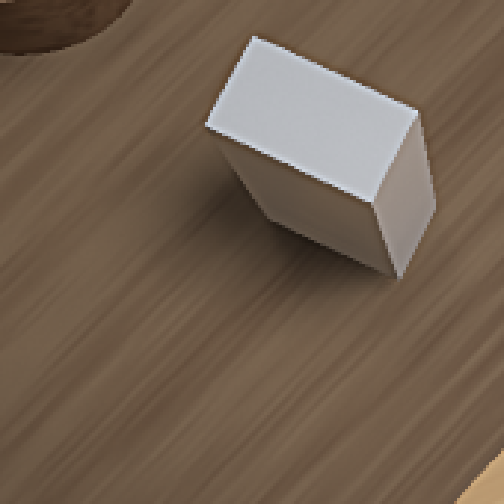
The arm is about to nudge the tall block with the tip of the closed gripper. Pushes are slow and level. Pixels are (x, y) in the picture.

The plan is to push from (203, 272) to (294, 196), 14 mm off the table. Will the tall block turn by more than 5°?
Yes
